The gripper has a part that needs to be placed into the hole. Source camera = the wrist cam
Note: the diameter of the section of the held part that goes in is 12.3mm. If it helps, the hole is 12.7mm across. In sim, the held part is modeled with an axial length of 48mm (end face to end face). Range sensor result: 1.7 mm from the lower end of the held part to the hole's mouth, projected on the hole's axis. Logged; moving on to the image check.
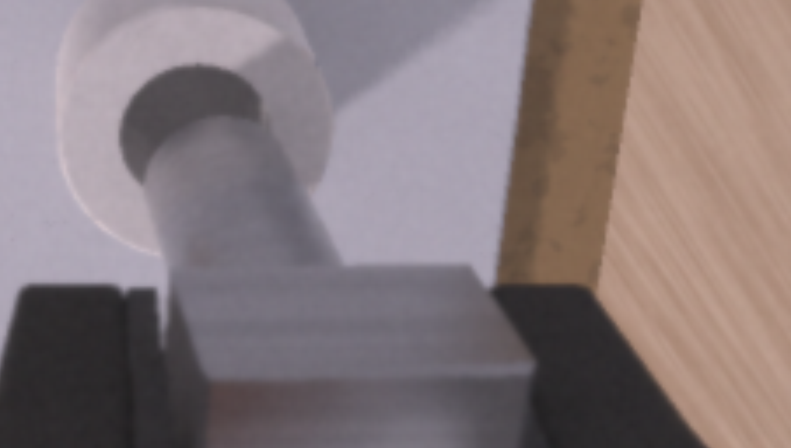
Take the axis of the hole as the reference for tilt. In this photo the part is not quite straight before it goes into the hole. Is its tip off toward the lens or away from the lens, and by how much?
Toward the lens, 3°
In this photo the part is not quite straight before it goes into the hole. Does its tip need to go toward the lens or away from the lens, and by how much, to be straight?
Away from the lens, 3°
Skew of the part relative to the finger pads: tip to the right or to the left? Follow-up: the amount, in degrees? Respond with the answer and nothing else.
5° left
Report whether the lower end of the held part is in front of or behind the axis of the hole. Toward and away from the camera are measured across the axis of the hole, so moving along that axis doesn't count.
behind
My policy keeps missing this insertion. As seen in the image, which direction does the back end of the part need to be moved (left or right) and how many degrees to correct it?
Left, 4 degrees
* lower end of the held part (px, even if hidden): [214, 177]
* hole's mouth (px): [195, 136]
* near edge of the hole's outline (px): [179, 65]
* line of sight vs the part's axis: 26°
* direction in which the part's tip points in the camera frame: [-0.06, -0.41, 0.91]
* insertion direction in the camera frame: [0.03, -0.37, 0.93]
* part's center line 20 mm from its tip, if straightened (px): [238, 280]
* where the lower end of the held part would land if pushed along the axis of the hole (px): [213, 169]
